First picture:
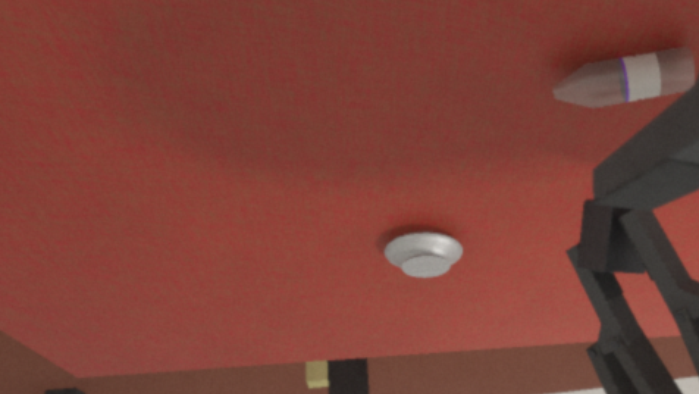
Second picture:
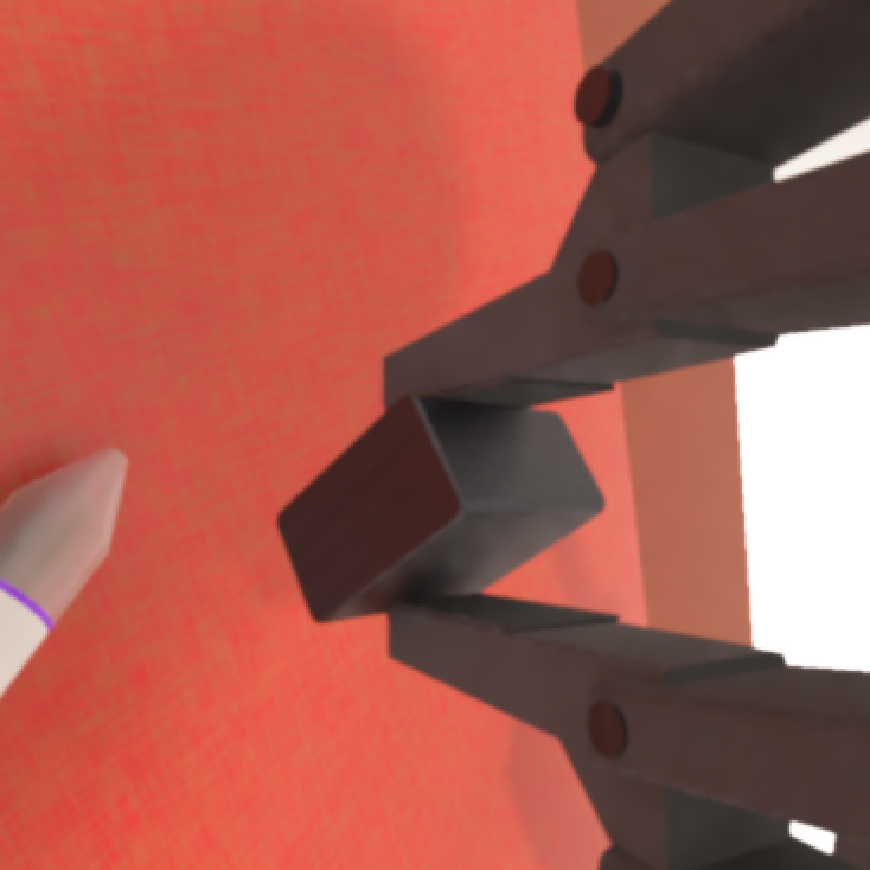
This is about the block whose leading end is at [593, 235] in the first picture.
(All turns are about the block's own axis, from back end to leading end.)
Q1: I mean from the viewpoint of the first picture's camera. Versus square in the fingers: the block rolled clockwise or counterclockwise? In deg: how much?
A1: 29° clockwise

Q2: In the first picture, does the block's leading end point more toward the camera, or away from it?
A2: toward

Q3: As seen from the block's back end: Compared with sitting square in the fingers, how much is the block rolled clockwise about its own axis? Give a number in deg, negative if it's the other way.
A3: -29

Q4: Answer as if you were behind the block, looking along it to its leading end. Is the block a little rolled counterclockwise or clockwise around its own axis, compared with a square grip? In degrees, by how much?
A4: 29° counterclockwise
